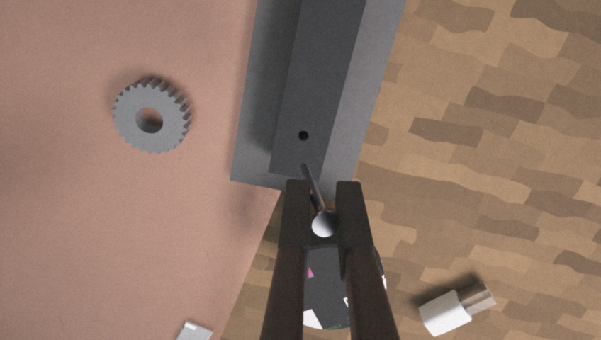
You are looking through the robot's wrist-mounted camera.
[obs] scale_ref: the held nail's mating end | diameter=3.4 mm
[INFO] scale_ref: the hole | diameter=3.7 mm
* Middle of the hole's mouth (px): (303,135)
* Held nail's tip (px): (302,163)
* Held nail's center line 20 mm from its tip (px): (311,186)
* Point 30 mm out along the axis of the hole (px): (300,170)
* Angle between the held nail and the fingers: 10°
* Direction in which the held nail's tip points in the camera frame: [-0.14, -0.38, 0.91]
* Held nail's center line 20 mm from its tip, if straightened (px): (300,191)
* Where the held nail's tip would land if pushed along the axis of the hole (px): (303,142)

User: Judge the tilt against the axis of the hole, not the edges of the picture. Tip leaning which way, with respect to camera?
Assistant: Away from the camera.

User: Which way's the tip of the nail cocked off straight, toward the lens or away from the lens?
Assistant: Away

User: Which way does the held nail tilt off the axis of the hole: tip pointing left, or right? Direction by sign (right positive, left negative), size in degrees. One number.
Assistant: -9

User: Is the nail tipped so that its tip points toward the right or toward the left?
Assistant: Its tip points toward the left.

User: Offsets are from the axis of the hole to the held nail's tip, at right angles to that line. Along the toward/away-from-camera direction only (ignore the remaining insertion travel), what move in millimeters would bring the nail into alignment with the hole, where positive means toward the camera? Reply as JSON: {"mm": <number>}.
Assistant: {"mm": 3}

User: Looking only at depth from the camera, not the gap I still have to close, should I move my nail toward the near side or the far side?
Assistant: Toward the near side.
